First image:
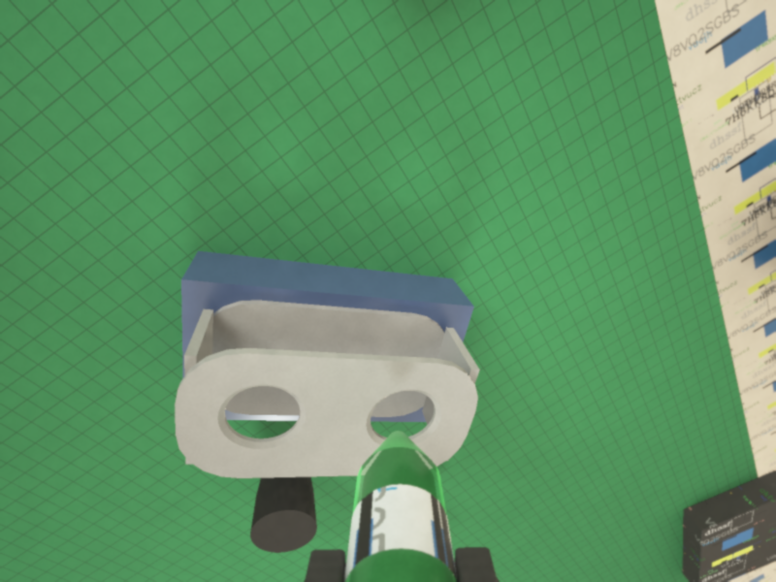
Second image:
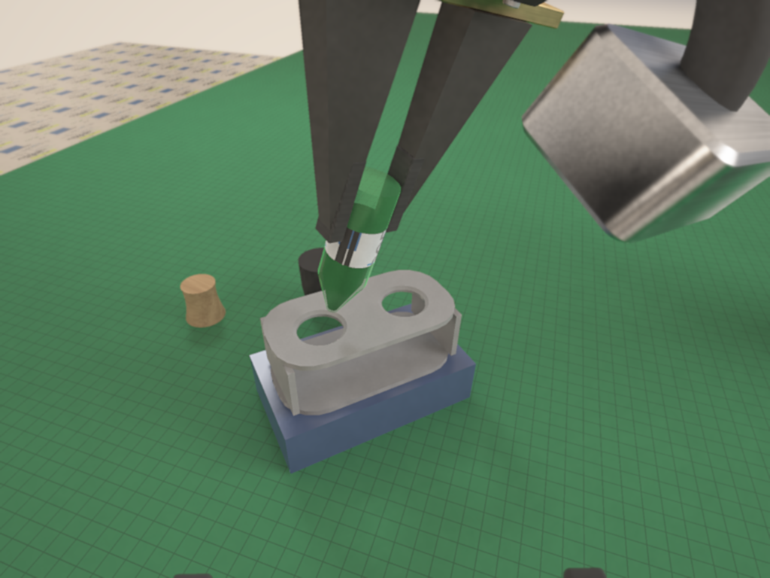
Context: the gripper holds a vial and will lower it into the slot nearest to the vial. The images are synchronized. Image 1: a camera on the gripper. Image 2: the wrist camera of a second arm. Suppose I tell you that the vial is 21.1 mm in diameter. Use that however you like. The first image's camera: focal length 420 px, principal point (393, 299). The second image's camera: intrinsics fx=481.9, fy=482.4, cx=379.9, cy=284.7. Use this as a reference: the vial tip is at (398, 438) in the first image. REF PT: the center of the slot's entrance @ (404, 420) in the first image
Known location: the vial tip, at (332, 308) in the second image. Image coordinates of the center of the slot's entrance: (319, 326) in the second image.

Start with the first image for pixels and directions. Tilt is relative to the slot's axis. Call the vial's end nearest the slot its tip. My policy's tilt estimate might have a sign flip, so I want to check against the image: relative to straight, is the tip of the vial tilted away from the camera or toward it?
The tip is tilted away from the camera.
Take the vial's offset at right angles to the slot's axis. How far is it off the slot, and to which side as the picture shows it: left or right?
3.5 mm to the left
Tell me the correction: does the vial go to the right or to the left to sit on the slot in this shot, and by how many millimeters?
To the right, 3.5 millimeters
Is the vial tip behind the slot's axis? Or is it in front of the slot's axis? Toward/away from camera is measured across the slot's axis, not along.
In front
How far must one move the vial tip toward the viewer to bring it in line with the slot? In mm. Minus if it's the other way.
-5.1
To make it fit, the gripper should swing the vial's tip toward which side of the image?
Left
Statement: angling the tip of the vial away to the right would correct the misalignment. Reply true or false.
false
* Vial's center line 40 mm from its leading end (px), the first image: (400, 555)
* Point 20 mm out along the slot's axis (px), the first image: (419, 469)
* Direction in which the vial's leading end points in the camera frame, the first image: [0.00, -0.27, 0.96]
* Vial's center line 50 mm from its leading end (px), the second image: (362, 214)
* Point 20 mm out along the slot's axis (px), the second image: (317, 292)
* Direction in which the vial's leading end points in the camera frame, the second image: [-0.29, 0.75, 0.60]
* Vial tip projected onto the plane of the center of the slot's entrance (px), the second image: (333, 327)
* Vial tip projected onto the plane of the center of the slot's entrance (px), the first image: (390, 412)
